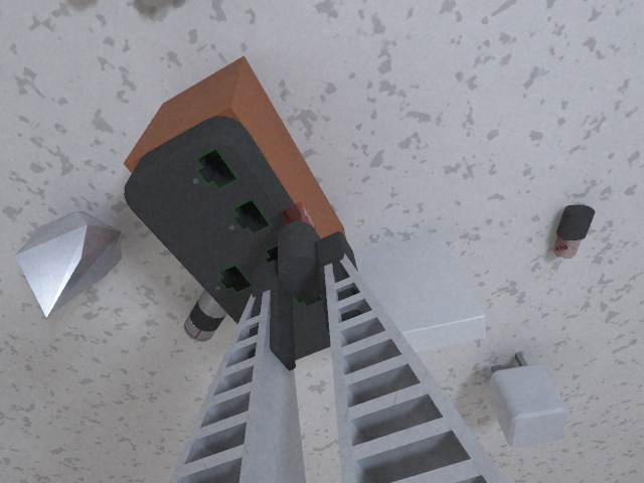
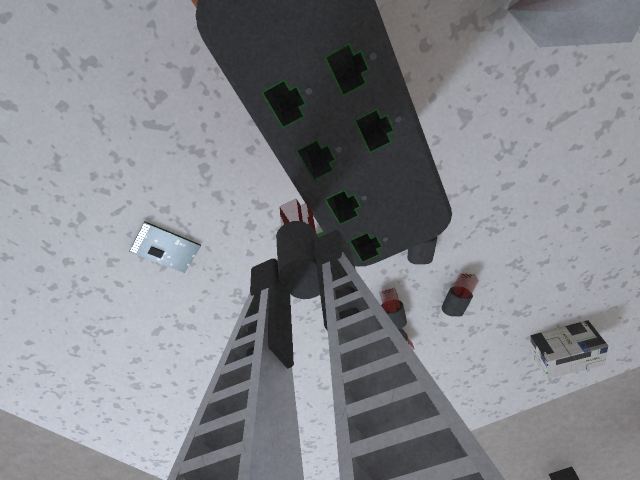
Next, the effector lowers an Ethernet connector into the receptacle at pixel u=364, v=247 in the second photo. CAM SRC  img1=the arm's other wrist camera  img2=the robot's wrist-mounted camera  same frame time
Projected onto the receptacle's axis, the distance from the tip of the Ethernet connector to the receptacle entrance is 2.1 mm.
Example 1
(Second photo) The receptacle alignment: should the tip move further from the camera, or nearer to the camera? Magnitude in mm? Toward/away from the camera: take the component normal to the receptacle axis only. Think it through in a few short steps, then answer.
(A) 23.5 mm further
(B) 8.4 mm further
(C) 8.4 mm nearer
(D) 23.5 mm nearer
The second photo: tip at [295, 213], receptacle at [364, 247]
The first photo: tip at [299, 217], receptacle at [217, 169]
Let g be the gap along the axis, d the offset away from the second photo's camera, and s the offset to the right in the second photo
s ≈ -22.5 mm
In the second photo it looks -18.3 mm out along the axis: 0.65 g + 0.76 d + 0.08 s = -18.3
In the first photo it looks 8.7 mm out along the axis: 0.46 g - 0.76 d + 0.45 s = 8.7
Solving: g = 2.1 mm, d = -23.5 mm
Final answer: A

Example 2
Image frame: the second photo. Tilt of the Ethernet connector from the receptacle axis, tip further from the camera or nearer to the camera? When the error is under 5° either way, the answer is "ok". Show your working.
Tip at [295, 213]
30 mm back along its center line: [302, 271]
If it were straight, that would be at [301, 270]
The difference has a component of 1.8 px further from the camera
At about 2.52 px/mm, that's 1.8 / 2.52 = 0.7 mm
Its back end leans asin(0.7 / 30) = 1° that way, so its tip points nearer to the camera
Final answer: ok

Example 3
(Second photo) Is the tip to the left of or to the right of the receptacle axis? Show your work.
Tip at [295, 213], receptacle at [364, 247]
Gap along the axis ≈ 2.1 mm
Pushed straight in, it lands at [295, 210]
Its miss has a component of 60.4 px to the left
Scale that way ≈ 2.69 px/mm
Offset = 60.4 / 2.69 = 22.5 mm
Final answer: left

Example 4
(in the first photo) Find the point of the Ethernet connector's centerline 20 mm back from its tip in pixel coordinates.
[301, 251]

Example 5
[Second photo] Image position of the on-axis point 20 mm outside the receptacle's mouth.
[375, 283]

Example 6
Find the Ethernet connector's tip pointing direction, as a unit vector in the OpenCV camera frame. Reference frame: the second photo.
[-0.10, -0.62, 0.78]

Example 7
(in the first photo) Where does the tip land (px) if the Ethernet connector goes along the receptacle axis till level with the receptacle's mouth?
[299, 214]

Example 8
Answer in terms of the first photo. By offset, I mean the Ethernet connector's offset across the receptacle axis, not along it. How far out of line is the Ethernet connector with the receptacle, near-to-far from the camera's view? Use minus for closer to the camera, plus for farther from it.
+15.2 mm

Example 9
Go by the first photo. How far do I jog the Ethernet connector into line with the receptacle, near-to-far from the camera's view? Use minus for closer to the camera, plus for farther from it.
-15.2 mm
